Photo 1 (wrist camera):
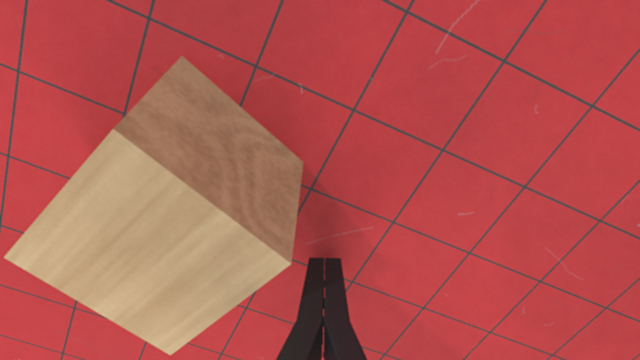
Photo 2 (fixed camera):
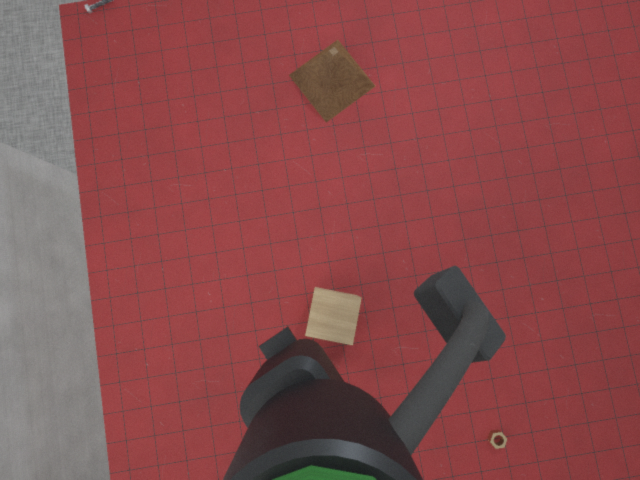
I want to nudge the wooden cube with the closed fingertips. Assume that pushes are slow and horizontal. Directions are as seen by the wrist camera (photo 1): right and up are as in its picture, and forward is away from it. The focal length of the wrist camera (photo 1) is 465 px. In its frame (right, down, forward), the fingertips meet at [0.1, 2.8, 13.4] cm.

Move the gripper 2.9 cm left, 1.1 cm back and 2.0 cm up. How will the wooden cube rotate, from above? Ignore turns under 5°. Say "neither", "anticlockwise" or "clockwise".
clockwise
